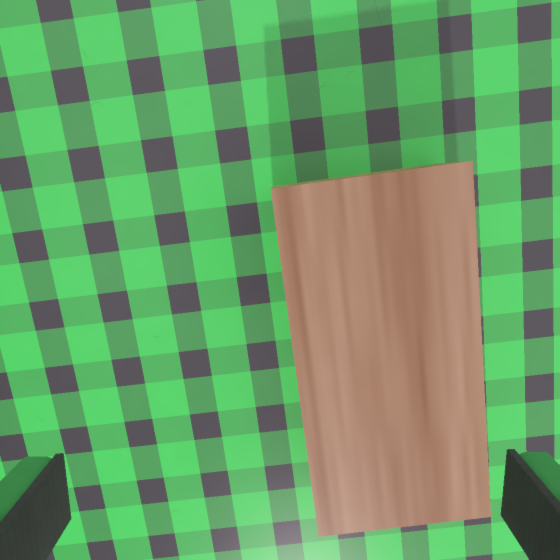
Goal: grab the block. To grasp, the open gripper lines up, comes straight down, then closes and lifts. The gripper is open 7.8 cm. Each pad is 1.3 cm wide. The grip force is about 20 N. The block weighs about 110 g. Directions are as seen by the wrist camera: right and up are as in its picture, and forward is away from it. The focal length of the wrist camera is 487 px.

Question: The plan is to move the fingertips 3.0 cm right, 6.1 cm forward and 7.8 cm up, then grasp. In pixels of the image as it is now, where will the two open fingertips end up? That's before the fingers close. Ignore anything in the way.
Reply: (253, 146) and (509, 142)

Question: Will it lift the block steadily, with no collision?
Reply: No.

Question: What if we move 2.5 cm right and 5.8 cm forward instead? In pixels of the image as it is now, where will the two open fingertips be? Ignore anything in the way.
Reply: (237, 403) and (498, 401)

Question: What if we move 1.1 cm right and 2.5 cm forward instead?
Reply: (162, 440) and (501, 437)
